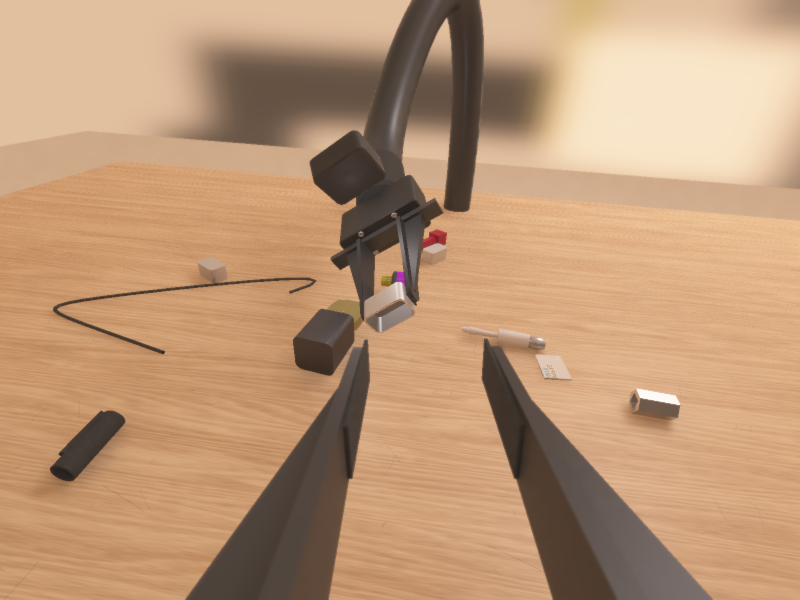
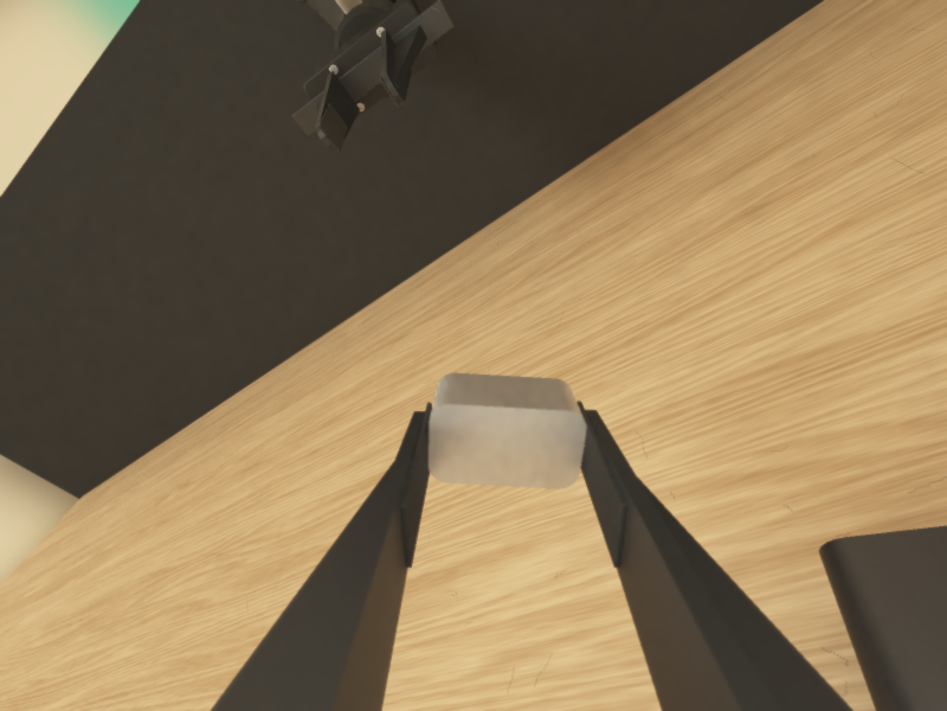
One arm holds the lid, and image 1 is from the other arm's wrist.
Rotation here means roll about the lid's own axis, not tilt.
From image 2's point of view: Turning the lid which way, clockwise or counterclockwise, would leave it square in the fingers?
Counterclockwise
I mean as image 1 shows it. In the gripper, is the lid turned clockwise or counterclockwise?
Counterclockwise
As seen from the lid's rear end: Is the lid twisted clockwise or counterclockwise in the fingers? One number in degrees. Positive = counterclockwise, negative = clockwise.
-4
